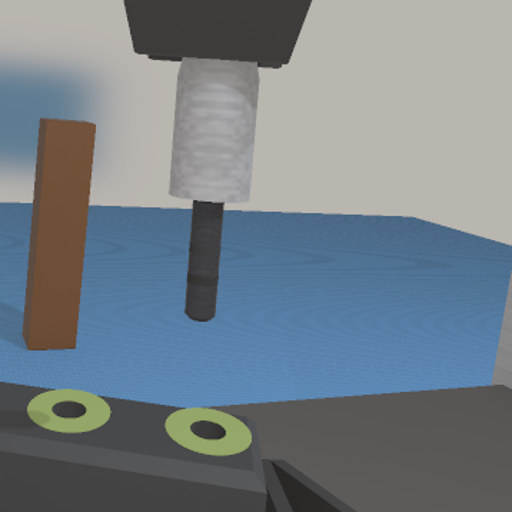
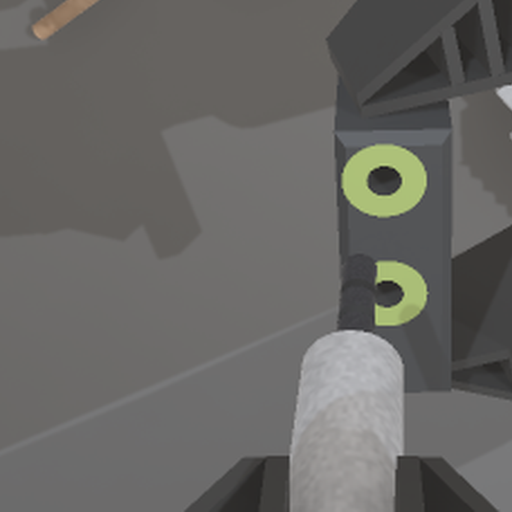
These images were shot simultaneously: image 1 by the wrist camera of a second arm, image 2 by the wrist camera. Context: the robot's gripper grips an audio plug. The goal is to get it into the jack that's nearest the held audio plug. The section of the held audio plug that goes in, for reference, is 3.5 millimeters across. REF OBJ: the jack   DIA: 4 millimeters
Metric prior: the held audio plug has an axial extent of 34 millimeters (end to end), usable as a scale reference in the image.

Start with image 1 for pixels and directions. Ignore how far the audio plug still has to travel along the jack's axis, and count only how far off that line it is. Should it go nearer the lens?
Yes

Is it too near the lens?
No

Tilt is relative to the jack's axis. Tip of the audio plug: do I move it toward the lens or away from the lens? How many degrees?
Away from the lens, 2°

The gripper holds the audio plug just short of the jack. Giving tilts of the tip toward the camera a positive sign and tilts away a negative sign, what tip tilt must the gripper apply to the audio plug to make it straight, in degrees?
-2°

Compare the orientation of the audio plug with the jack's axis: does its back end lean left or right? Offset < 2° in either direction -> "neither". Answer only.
neither

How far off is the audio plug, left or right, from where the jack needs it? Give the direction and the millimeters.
2.1 mm left
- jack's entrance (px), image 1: (208, 430)
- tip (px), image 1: (199, 318)
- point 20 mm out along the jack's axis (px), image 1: (224, 256)
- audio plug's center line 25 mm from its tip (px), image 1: (216, 98)
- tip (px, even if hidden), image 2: (360, 264)
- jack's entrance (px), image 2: (384, 180)
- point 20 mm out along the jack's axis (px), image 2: (386, 303)
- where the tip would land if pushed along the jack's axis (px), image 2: (361, 196)
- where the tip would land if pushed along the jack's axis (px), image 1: (190, 415)

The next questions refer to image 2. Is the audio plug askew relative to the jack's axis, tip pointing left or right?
right

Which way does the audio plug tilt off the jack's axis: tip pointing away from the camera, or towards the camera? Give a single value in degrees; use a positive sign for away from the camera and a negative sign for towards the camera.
-1

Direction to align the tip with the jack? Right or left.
right
